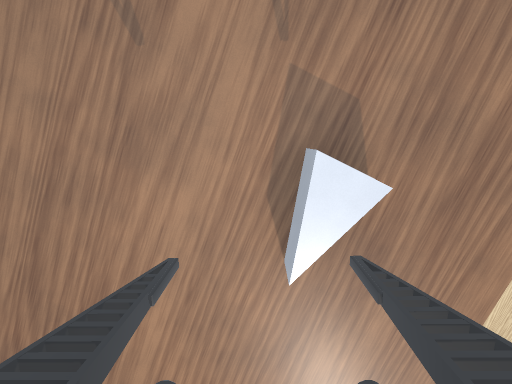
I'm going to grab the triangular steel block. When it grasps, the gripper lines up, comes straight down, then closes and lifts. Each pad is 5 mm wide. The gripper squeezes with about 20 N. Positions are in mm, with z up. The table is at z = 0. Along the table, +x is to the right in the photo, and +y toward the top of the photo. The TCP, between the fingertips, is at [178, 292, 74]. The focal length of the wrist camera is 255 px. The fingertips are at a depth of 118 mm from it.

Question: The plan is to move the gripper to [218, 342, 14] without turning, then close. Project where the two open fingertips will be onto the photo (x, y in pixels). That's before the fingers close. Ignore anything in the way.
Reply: [264, 149] and [386, 146]

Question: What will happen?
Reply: It slips out as the fingers close.

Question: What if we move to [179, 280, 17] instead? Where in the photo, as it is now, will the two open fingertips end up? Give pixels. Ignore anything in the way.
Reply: [207, 239] and [321, 237]

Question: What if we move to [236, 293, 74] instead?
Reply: [302, 261] and [477, 259]
